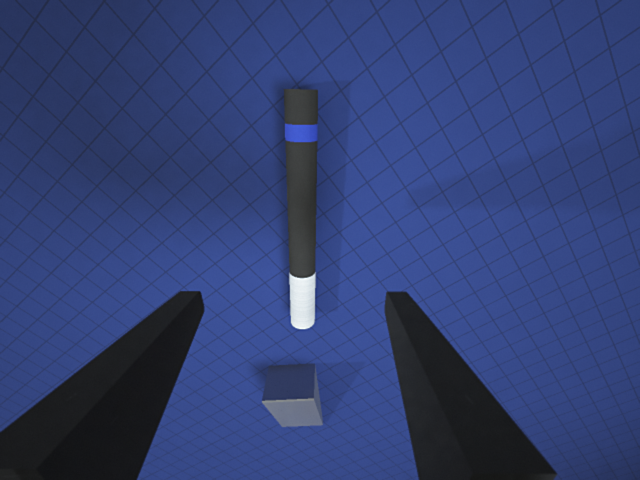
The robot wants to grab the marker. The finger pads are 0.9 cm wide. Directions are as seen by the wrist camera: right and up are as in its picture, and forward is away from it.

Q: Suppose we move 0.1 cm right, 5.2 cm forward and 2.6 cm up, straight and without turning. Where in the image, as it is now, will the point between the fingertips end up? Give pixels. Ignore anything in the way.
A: (303, 233)

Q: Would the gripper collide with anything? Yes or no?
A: No
